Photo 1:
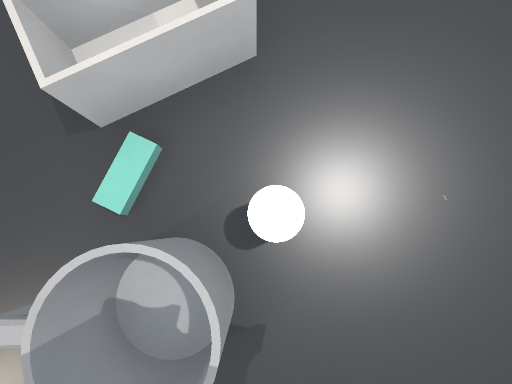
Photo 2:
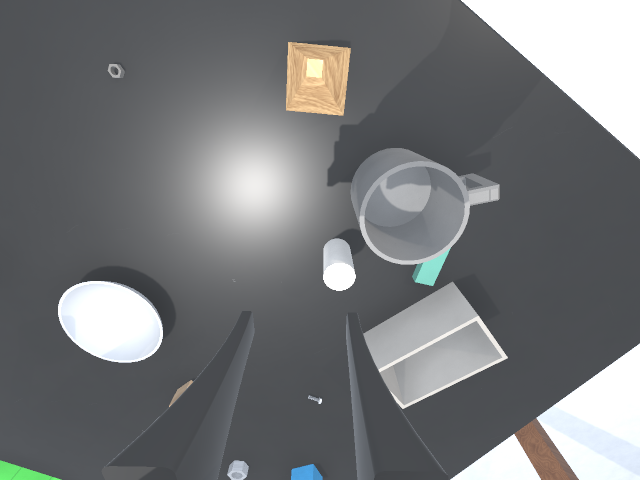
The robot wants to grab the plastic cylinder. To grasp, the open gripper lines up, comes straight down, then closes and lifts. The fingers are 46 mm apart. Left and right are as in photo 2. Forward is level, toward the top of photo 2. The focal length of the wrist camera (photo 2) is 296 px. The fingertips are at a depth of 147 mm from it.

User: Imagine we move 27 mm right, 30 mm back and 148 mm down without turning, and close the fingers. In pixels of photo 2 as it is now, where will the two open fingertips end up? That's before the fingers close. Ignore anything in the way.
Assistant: [314, 248] and [361, 249]

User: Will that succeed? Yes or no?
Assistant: Yes
